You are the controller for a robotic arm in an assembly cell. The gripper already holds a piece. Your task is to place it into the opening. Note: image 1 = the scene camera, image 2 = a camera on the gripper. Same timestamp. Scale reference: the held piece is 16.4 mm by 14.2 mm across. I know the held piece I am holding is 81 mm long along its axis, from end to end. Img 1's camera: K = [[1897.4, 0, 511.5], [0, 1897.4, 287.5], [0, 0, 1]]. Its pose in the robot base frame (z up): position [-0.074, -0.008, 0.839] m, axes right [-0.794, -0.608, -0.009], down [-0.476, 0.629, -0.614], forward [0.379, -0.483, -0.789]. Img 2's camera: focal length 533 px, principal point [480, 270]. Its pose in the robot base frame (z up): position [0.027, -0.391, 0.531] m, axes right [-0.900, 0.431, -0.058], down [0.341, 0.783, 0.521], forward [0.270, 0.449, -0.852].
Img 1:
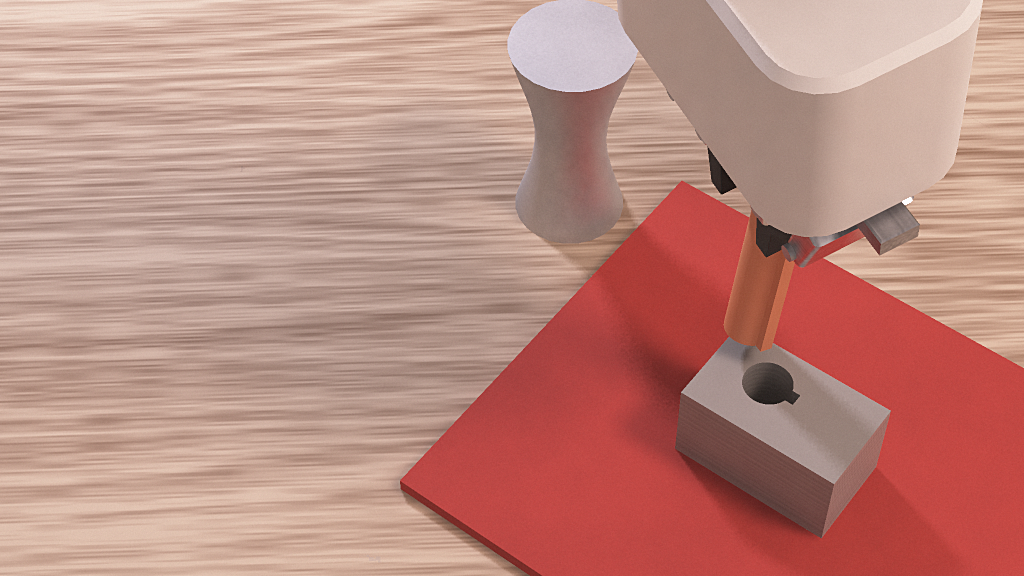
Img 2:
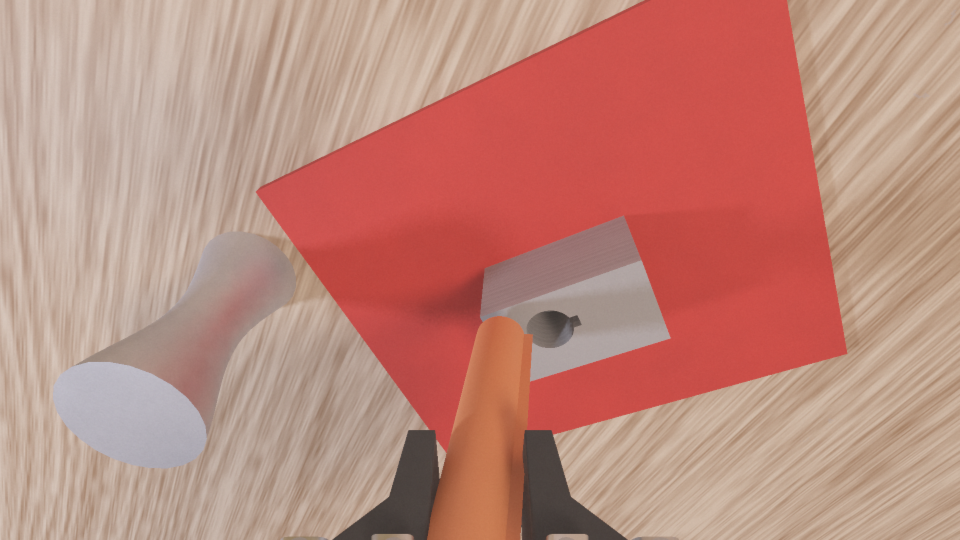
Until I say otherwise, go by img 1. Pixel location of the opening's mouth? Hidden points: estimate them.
[767, 383]

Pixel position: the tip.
[747, 329]

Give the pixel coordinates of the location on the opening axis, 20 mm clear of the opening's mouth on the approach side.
[774, 341]

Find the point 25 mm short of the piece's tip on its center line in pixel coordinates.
[764, 267]

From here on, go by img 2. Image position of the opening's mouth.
[550, 329]

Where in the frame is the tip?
[500, 335]

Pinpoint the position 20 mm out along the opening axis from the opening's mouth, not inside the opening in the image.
[554, 374]

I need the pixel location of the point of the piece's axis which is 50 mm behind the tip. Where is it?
[480, 455]

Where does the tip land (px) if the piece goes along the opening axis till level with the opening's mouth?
[501, 323]

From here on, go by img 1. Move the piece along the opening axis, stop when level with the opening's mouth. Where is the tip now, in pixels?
[745, 342]

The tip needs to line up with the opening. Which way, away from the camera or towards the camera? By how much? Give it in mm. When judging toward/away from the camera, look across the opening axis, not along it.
Towards, 12.8 mm

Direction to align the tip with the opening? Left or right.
Right

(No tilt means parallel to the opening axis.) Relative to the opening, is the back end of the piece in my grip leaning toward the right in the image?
Yes

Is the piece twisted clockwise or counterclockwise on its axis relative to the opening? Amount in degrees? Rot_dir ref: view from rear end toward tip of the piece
Clockwise, 26 degrees

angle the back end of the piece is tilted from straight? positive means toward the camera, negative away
-8°
